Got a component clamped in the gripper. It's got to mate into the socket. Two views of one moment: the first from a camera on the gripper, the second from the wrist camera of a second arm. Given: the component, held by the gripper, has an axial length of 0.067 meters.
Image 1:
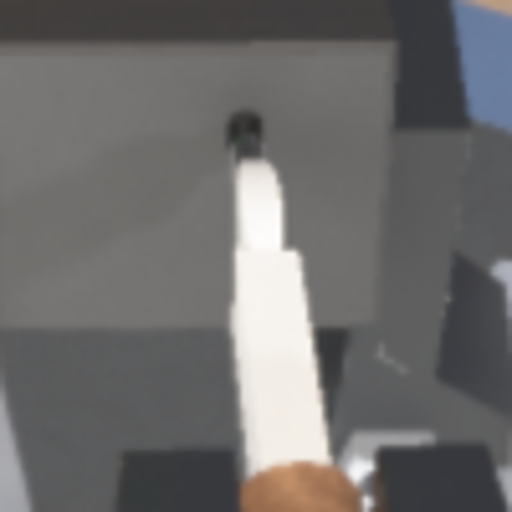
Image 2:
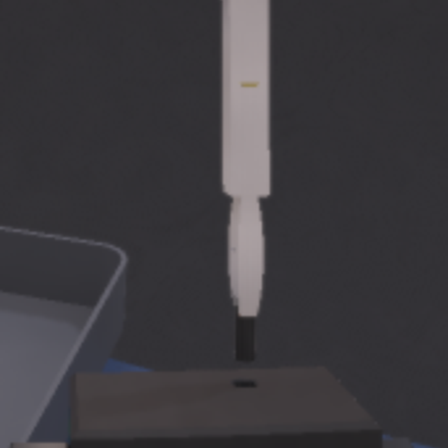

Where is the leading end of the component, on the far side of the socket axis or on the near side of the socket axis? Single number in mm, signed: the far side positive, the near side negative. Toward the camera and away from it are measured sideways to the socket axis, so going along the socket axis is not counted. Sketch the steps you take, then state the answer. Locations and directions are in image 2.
Image 2: tip at (244, 358), socket at (244, 383)
Image 1: tip at (247, 153), socket at (244, 134)
Let g be the gap along the axis, d the offset away from image 2's camera, and s the offset to the right in image 2
s ≈ 0.0 mm
In image 2 it looks 2.5 mm out along the axis: 0.97 g + 0.24 d = 2.5
In image 1 it looks 1.3 mm out along the axis: 0.5 g - 0.83 d + 0.25 s = 1.3
Solving: g = 2.6 mm, d = 0.0 mm
Answer: 0.0

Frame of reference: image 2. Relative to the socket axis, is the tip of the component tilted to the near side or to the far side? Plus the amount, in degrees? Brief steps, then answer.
If it were straight, the component would be seen about 77° from end-on
It's seen about 77° from end-on
Its tail end leans 77 - 77 = 0°
Answer: 0°
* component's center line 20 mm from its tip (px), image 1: (268, 316)
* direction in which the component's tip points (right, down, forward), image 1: [-0.01, -0.41, 0.91]
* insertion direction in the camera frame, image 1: [-0.01, -0.41, 0.91]
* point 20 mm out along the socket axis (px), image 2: (245, 188)
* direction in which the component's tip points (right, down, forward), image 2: [0.01, 1.00, 0.04]
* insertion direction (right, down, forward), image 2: [0.01, 1.00, 0.04]
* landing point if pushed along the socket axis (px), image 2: (244, 383)
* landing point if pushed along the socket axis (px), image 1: (244, 134)
